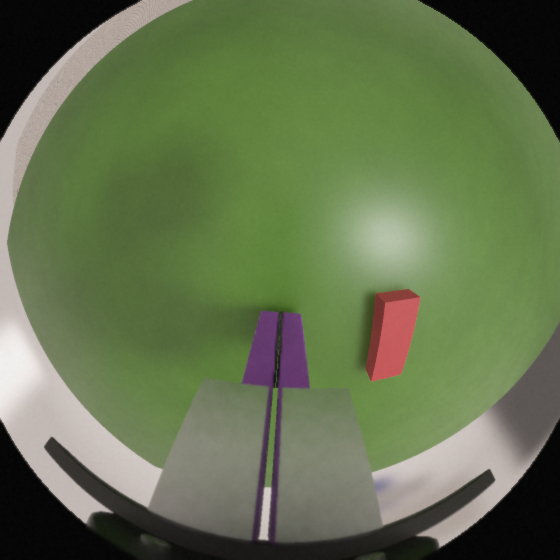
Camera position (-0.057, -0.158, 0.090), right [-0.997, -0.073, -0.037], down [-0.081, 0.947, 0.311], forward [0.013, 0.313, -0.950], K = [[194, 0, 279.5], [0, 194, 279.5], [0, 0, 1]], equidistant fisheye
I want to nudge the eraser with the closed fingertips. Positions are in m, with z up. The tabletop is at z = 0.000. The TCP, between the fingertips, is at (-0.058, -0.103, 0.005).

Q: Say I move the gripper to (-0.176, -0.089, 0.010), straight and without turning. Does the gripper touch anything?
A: Yes.

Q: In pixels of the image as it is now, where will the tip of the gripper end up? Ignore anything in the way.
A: (444, 351)

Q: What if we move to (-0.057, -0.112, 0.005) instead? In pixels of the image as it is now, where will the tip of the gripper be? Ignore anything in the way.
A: (279, 316)

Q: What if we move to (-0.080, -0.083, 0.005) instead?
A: (315, 361)
